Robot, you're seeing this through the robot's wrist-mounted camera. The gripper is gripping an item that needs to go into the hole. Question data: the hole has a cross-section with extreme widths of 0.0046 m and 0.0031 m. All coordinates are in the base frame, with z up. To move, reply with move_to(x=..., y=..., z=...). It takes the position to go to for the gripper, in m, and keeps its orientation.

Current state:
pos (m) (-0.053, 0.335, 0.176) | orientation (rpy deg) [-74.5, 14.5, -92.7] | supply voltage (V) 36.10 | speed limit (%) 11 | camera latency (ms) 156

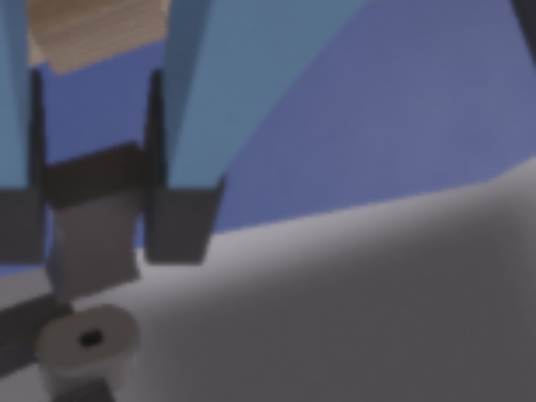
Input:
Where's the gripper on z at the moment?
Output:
0.176
